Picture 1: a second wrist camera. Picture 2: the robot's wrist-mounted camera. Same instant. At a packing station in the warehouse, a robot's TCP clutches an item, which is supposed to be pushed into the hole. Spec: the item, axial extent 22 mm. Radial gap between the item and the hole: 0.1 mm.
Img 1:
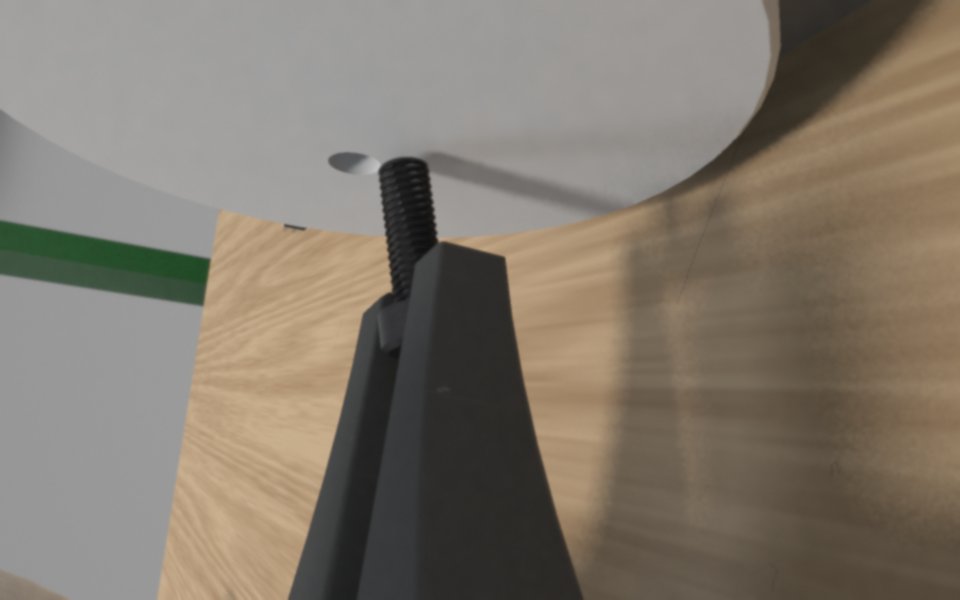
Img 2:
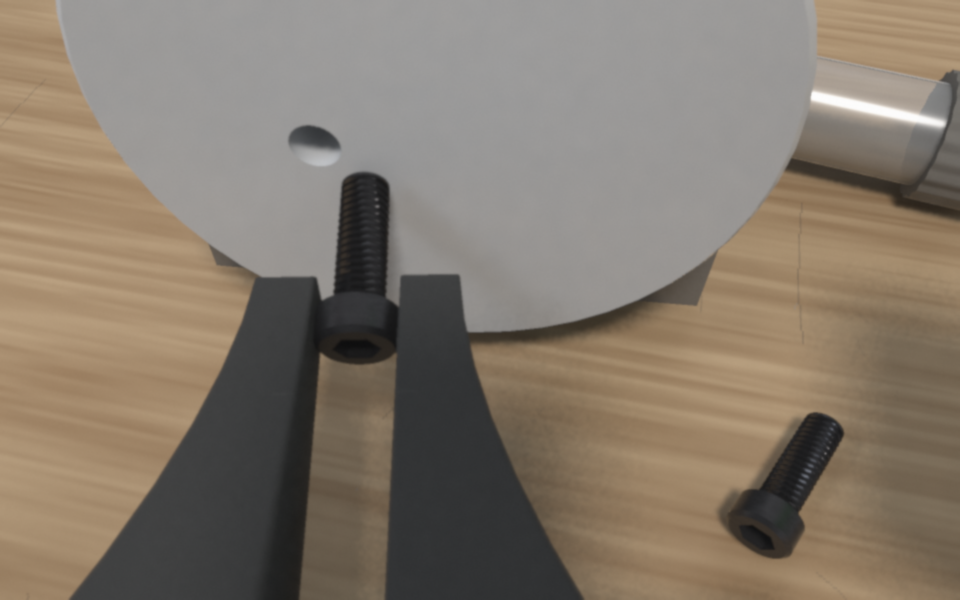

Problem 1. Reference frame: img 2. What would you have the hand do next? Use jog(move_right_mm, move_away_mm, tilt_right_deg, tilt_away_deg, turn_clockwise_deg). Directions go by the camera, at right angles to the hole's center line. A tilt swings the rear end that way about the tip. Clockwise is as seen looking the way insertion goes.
jog(-7.0, -1.9, -9, -6, 0)
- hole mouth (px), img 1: (354, 163)
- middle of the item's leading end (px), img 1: (403, 167)
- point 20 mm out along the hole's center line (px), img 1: (338, 326)
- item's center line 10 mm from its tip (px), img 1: (413, 248)
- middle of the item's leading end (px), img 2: (365, 185)
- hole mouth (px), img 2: (314, 146)
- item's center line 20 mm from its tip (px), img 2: (357, 335)
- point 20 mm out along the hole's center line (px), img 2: (271, 277)
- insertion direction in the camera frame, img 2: [0.10, -0.80, 0.60]
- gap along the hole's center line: 2 mm
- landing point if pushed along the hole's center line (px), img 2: (368, 175)
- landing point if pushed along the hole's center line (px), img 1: (404, 153)
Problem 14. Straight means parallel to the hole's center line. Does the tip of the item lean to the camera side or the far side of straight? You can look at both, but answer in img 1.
It leans to the far side, by 4.0°.
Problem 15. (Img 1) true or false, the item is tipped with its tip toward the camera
false
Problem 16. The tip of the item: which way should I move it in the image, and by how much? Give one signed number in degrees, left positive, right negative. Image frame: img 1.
-10.2°
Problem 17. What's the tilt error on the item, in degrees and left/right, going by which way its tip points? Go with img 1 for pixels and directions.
10.2° left
